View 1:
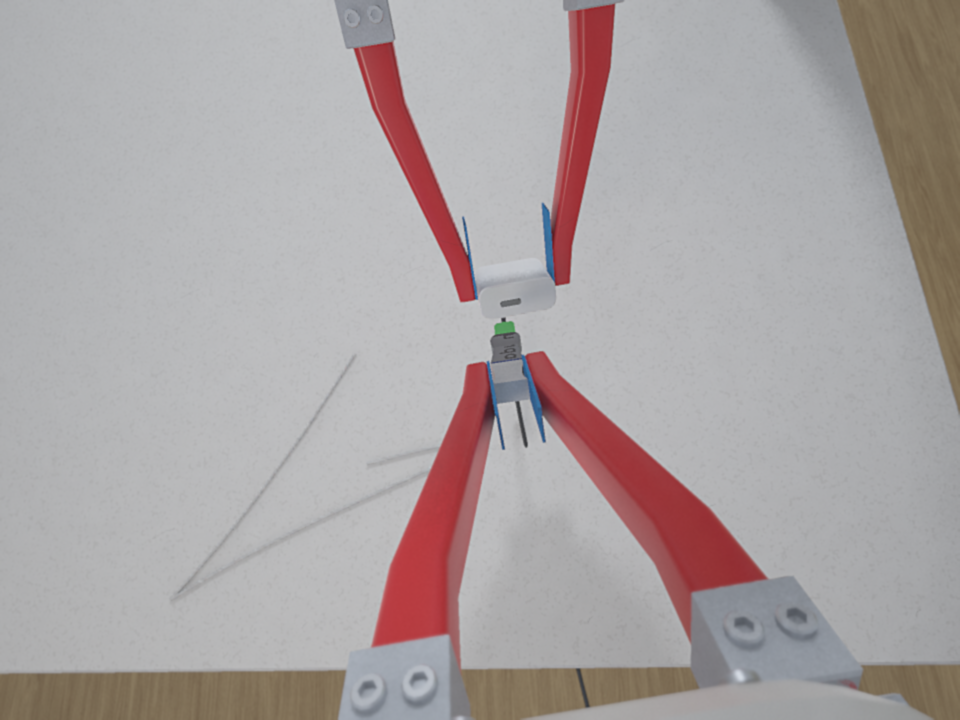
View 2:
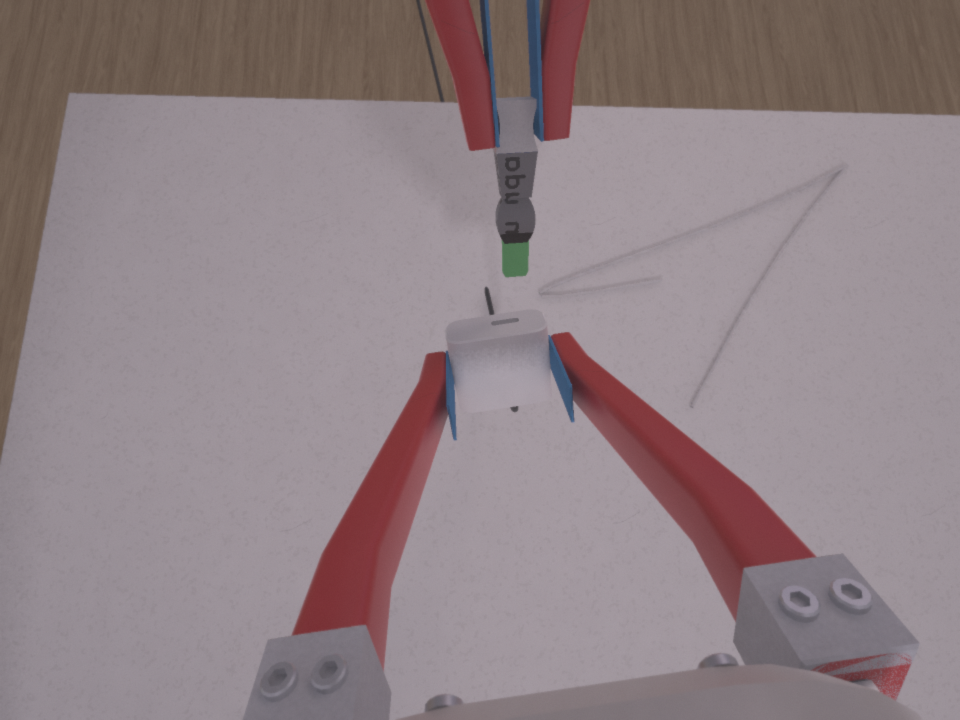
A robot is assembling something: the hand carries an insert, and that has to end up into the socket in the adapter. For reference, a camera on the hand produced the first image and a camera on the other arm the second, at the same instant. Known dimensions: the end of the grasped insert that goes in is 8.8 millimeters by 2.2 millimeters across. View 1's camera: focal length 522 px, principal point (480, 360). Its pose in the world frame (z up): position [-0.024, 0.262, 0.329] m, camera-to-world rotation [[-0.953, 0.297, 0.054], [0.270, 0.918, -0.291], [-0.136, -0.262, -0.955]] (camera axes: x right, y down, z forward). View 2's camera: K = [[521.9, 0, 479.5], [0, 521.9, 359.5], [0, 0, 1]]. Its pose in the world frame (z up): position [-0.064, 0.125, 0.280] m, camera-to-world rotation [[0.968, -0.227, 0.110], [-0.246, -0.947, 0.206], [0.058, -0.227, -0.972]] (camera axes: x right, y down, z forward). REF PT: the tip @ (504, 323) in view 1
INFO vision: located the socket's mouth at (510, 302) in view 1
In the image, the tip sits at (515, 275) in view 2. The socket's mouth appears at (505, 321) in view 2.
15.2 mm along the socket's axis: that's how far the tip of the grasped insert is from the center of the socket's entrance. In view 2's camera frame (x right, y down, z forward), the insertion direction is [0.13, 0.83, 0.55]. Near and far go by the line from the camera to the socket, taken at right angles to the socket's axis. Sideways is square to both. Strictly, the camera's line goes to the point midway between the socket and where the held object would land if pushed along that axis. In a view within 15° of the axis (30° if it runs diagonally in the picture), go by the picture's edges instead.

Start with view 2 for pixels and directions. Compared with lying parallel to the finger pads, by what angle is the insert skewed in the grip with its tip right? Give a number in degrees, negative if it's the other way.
-4.1
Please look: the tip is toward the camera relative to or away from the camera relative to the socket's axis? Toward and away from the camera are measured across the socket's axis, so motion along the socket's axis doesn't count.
away
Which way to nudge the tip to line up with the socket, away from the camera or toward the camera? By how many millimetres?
toward, 3 mm
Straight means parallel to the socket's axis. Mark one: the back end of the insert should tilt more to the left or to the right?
left
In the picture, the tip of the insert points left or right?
left
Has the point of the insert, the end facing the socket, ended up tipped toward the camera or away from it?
Toward the camera
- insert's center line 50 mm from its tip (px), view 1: (510, 386)
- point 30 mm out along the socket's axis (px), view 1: (521, 329)
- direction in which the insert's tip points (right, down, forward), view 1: [0.00, -0.49, 0.87]
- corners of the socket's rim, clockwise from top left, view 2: (490, 321), (518, 317), (519, 321), (491, 325)
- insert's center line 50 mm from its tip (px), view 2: (514, 112)
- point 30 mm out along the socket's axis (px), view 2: (494, 239)
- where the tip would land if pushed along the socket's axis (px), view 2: (519, 315)
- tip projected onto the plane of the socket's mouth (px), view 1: (499, 310)
